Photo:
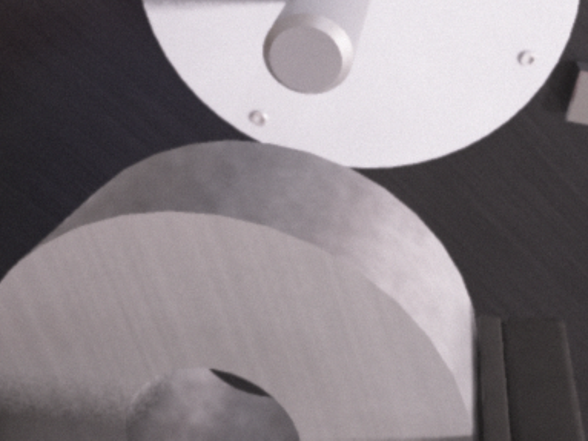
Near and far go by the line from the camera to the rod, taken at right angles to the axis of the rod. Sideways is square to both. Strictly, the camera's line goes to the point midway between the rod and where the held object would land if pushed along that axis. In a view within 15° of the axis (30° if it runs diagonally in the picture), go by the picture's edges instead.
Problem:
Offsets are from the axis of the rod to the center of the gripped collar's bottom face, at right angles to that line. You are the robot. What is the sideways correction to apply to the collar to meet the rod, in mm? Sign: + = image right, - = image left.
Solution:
-7.8 mm
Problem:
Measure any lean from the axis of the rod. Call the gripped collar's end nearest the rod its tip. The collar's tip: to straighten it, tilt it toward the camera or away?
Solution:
Toward, by 4°.
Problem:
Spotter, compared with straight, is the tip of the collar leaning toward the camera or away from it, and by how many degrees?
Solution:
Away from the camera, 4°
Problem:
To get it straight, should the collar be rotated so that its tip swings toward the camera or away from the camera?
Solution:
Toward the camera
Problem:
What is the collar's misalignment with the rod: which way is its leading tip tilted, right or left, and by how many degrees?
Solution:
Right, 7 degrees
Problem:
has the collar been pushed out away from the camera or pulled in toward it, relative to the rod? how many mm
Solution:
pushed out away from the camera, 10.5 mm
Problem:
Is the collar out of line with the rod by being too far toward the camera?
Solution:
No
